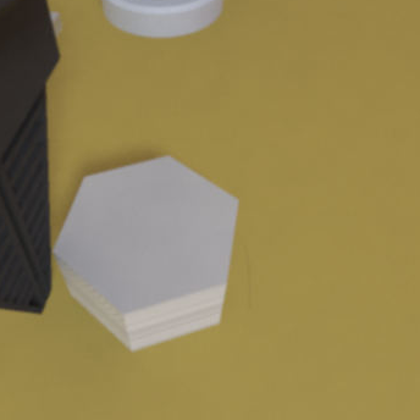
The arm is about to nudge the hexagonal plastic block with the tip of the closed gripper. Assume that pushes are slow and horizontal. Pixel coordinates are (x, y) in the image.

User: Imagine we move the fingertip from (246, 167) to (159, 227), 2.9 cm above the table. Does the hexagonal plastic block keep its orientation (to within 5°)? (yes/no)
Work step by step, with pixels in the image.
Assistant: In the image, it goes mostly left.
The center of mass is at (151, 249). Projected to the push's height, it's at (149, 234).
The push's line passes through the center of mass.
Pushing left, through the center of mass, slides it with almost no turn.
Answer: yes
